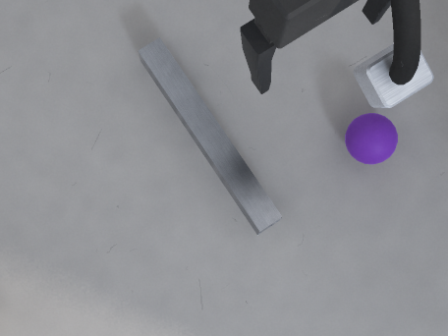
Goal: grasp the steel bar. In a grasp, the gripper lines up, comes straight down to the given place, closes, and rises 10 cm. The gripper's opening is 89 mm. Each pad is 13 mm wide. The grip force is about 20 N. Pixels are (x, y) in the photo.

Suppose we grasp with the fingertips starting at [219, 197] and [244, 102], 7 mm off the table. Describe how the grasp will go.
It swings in the fingers, since they grip too far from its center of mass.
